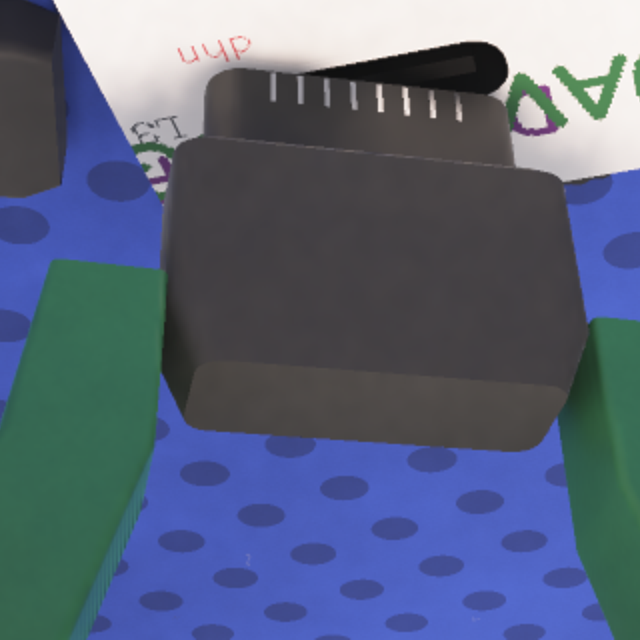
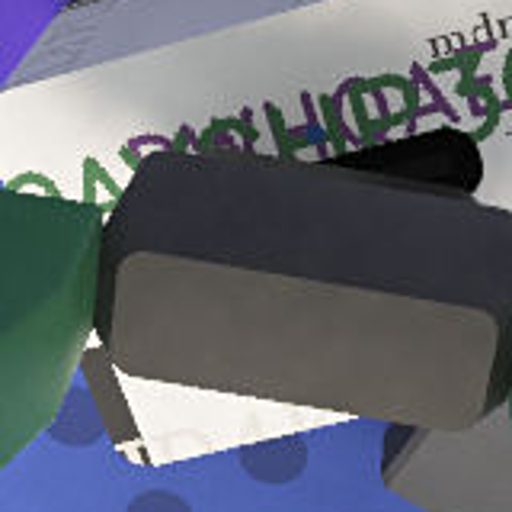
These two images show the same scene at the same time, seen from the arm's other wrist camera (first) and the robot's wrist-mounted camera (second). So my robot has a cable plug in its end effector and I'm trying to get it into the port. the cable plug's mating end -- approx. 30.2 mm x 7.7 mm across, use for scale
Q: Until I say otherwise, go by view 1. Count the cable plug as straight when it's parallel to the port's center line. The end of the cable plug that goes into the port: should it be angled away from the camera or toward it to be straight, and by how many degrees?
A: Away from the camera, 2°
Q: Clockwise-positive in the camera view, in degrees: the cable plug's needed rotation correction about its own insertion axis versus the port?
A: -26°
